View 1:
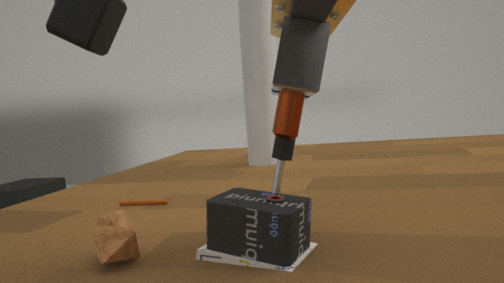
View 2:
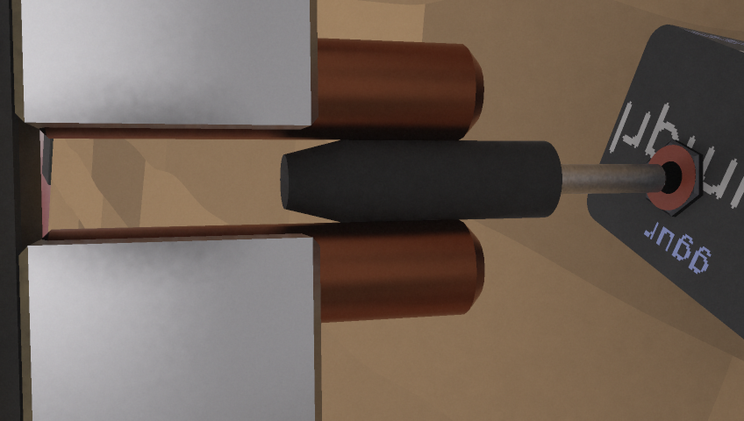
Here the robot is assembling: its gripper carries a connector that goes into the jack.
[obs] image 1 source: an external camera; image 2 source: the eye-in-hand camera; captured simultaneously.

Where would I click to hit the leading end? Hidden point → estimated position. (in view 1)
[275, 194]
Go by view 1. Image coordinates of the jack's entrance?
[275, 197]
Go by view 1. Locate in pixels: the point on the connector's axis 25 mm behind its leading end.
[284, 145]
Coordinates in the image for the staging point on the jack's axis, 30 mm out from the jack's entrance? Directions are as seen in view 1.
[276, 138]
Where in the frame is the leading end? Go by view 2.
[660, 178]
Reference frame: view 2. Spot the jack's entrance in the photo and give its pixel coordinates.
[669, 177]
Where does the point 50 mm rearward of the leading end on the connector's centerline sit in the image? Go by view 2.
[305, 181]
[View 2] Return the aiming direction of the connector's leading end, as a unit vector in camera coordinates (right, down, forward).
[0.96, -0.02, 0.27]
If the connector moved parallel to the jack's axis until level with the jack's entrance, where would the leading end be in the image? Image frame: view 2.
[669, 179]
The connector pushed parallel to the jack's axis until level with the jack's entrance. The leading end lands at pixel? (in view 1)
[275, 197]
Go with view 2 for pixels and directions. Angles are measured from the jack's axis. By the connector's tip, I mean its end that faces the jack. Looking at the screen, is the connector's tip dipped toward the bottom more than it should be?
No
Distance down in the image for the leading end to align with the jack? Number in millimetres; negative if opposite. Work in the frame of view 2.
-0.2
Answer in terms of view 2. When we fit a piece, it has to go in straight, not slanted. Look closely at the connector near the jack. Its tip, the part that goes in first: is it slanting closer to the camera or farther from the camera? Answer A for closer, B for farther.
A
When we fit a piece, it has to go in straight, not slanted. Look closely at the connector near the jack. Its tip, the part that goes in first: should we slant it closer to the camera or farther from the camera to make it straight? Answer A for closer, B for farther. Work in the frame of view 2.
B
